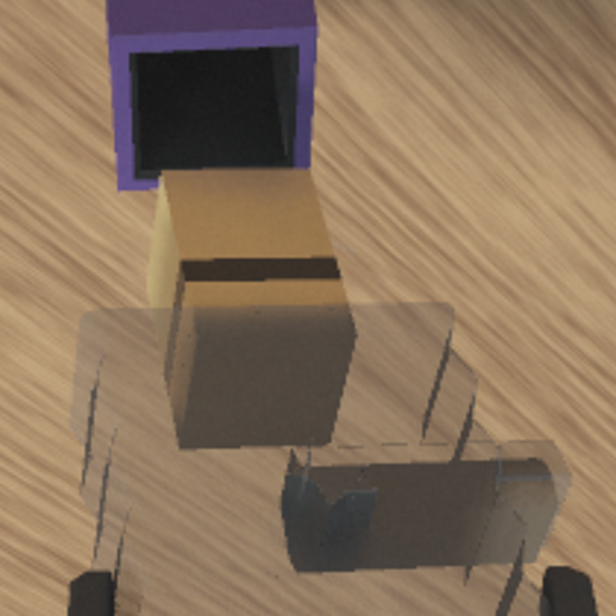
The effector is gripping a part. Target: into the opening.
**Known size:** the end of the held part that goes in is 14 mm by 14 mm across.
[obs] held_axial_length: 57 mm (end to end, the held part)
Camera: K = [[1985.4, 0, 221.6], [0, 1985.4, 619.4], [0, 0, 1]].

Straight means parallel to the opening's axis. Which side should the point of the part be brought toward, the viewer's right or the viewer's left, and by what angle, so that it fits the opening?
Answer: The viewer's right, 5°
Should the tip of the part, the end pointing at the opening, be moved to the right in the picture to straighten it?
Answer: Yes
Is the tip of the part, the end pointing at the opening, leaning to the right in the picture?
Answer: No
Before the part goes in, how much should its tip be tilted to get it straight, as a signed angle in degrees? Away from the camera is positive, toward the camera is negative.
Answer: -2°
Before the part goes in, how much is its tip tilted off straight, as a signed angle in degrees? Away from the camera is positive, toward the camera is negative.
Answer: +2°
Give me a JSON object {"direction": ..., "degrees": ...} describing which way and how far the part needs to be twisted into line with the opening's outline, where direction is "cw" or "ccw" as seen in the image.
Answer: {"direction": "ccw", "degrees": 7}
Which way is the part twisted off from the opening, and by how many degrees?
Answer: Clockwise, 7°
